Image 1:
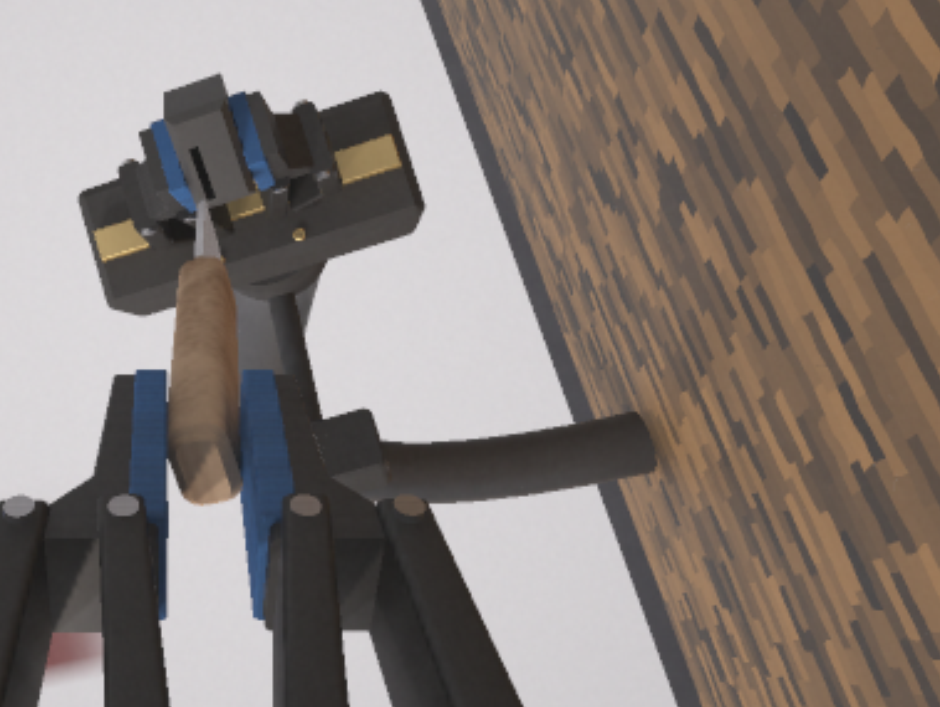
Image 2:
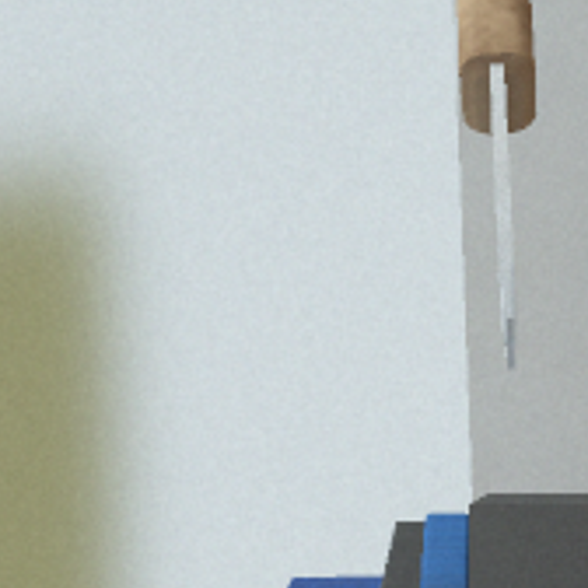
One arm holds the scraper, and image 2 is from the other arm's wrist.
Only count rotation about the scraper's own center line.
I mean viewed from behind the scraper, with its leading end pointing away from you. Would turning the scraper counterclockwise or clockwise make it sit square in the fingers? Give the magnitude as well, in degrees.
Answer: Clockwise, 17 deg
